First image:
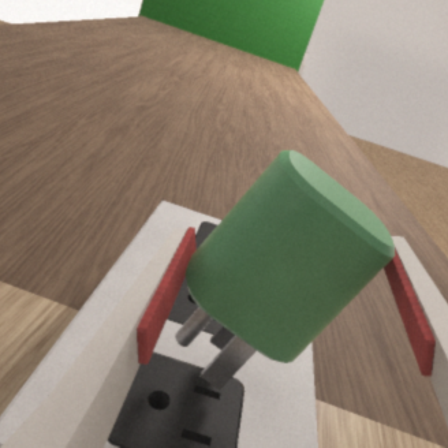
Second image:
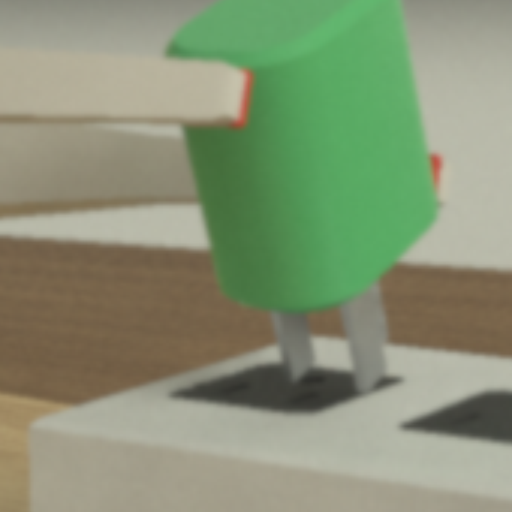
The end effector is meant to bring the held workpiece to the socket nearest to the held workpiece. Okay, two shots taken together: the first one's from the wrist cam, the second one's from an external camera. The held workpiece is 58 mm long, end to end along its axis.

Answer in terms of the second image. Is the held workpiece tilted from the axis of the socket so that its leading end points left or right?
Right

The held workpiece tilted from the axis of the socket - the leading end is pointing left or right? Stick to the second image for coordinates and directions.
Right

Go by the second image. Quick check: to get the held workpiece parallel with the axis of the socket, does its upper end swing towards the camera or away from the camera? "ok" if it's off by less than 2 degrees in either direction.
Away

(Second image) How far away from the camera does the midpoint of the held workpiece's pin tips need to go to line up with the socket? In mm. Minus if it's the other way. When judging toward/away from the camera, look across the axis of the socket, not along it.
6.7

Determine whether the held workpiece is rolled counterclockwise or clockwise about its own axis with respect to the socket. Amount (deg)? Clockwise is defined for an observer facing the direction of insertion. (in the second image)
Clockwise, 0.1 degrees
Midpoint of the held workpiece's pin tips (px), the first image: [198, 352]
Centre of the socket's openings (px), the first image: [182, 407]
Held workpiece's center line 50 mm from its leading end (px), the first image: [320, 219]
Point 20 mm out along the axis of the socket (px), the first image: [206, 340]
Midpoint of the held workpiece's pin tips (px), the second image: [354, 360]
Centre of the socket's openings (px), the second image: [287, 386]
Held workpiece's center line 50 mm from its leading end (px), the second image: [290, 56]
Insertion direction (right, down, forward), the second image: [0.01, 0.99, 0.11]
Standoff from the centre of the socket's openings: 5.4 mm
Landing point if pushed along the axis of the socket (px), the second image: [354, 395]
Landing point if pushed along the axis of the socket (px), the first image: [193, 368]
